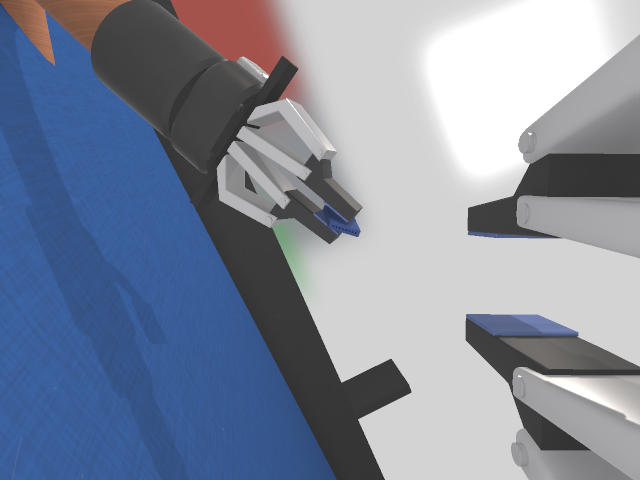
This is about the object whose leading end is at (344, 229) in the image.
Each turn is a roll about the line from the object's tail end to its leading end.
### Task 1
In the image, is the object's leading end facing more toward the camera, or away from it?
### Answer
toward
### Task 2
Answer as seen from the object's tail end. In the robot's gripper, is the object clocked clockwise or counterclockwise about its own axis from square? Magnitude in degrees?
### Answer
clockwise, 16 degrees
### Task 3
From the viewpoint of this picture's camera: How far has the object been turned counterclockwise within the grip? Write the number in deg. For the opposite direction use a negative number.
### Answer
16
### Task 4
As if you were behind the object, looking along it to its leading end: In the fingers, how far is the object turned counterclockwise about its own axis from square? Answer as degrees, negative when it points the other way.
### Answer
-16
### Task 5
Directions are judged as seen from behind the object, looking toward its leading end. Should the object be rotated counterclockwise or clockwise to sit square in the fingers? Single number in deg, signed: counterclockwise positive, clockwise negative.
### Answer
16
